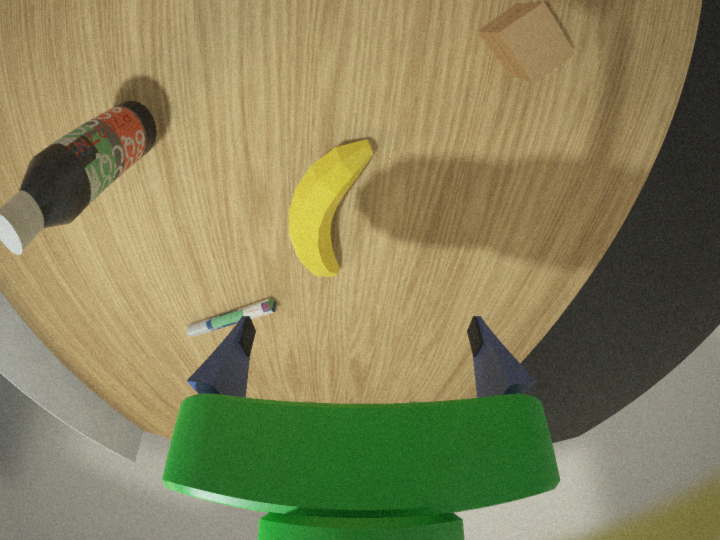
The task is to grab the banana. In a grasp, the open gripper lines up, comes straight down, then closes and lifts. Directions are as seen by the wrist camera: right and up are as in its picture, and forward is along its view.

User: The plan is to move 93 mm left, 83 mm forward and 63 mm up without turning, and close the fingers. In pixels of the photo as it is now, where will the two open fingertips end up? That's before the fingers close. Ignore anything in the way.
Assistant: (186, 226) and (309, 221)

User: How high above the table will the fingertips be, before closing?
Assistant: 20 mm

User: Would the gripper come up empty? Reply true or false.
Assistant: true

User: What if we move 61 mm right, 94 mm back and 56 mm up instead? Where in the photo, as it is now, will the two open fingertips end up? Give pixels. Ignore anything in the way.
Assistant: (400, 114) and (707, 182)

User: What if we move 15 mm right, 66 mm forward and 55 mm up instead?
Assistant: (305, 229) and (457, 230)
